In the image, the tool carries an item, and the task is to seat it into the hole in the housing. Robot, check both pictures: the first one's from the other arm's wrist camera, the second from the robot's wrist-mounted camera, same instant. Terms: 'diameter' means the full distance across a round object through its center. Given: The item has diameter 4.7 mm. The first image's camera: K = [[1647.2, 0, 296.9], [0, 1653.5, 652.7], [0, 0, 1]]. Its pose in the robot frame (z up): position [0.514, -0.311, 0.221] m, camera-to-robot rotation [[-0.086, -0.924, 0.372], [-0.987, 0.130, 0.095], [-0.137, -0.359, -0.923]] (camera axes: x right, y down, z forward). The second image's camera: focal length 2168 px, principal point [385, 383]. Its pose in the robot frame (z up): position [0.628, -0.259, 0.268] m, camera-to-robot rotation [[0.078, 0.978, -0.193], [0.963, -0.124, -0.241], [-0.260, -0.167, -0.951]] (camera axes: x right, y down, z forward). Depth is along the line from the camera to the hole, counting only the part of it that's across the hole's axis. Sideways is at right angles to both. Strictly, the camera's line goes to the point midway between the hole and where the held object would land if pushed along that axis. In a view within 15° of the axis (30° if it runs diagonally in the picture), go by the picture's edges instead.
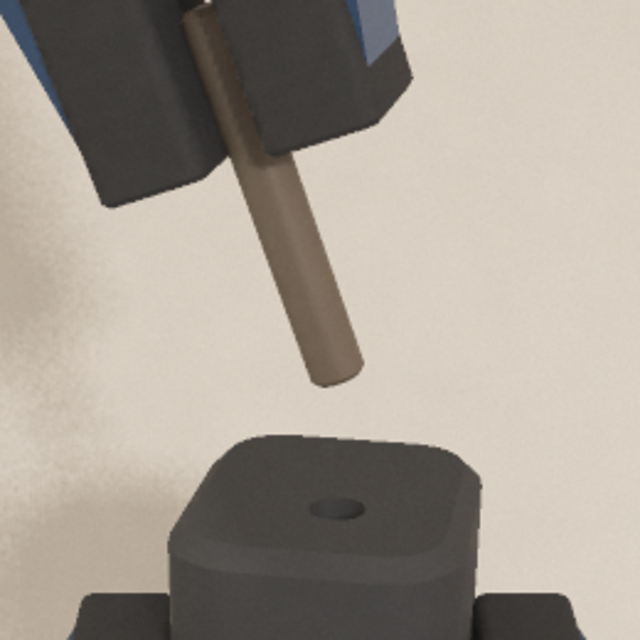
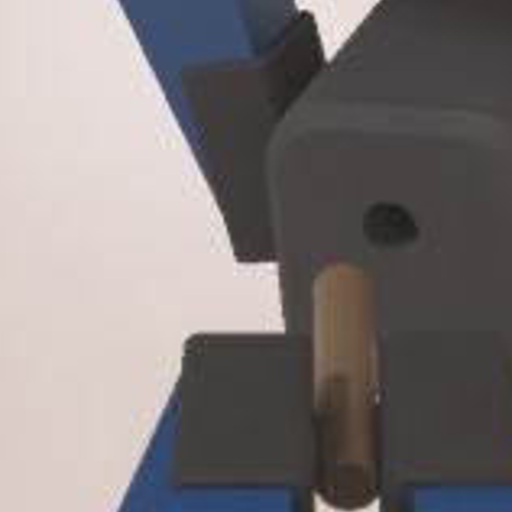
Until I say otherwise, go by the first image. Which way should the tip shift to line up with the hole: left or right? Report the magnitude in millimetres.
0.0 mm

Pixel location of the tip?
[339, 377]

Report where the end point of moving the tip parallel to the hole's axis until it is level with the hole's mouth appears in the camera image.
[337, 512]

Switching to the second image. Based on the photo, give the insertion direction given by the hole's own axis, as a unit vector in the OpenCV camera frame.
[0.30, -0.52, 0.80]

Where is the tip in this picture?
[342, 287]

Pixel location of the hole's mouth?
[389, 228]

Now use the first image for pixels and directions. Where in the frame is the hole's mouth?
[337, 508]

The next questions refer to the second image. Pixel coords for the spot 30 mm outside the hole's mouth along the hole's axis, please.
[268, 412]

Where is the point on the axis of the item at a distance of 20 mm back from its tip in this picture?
[346, 410]

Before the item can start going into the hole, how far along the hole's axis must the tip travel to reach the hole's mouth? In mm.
12.2 mm

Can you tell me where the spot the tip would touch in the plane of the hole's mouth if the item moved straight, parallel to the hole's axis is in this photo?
[387, 219]

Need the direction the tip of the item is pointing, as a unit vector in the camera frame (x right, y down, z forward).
[-0.03, -0.49, 0.87]

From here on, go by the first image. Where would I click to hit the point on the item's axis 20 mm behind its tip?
[256, 142]

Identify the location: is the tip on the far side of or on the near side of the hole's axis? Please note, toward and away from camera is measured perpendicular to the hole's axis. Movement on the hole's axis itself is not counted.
Near side

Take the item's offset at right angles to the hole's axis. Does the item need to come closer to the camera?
No.

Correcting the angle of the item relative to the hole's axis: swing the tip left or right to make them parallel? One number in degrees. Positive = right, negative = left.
-20

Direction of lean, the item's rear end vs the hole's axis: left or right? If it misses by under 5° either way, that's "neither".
Left

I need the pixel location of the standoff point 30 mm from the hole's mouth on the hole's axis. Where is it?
[343, 154]

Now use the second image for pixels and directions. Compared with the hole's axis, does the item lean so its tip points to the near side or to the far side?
Far side

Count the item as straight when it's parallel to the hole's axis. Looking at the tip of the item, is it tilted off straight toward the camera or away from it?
Away
